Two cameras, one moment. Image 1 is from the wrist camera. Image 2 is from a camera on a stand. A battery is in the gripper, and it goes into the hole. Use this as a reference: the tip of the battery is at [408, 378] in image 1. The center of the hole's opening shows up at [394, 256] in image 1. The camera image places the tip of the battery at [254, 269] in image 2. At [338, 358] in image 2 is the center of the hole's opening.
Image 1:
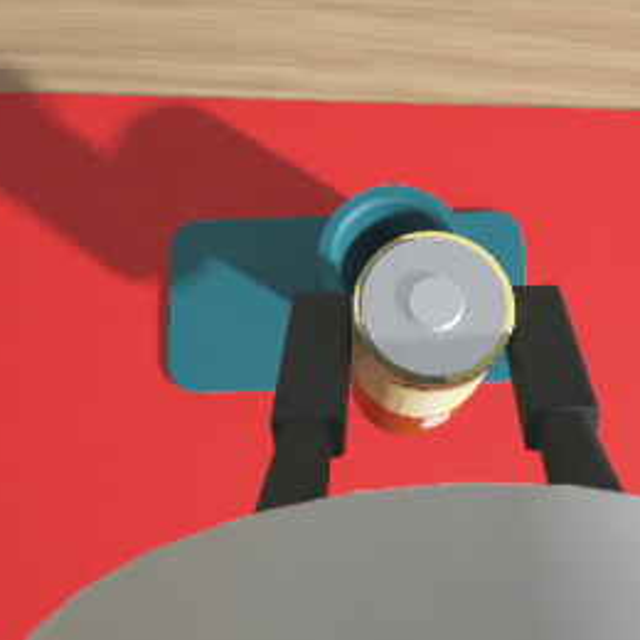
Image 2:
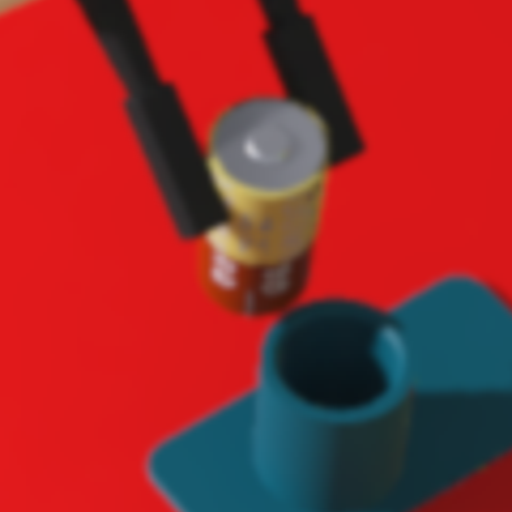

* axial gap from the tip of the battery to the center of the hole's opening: 4 mm
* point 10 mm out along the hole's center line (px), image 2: [341, 331]
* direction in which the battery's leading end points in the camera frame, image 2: [-0.04, 0.45, 0.89]
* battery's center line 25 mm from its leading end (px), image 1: [419, 347]
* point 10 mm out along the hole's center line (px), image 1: [394, 244]
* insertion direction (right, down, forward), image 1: [-0.01, 0.18, 0.98]
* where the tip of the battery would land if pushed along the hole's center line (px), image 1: [408, 380]
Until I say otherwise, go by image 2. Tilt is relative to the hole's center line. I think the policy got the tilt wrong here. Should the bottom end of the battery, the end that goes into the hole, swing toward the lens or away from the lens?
toward
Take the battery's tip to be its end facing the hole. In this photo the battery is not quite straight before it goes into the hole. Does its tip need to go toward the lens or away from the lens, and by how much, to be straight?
Toward the lens, 7°
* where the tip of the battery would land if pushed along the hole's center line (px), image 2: [253, 279]
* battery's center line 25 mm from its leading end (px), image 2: [261, 209]
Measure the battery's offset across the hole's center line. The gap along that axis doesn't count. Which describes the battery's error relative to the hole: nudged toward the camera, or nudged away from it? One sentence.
It's nudged away from the camera.
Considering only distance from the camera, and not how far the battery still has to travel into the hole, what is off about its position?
It is too far from the camera
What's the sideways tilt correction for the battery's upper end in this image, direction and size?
Left, 2°
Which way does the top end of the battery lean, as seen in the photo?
Right
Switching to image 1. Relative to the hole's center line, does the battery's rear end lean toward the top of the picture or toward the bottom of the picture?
up
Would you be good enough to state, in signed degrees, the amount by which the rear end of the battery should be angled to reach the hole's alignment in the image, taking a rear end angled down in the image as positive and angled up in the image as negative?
+7°
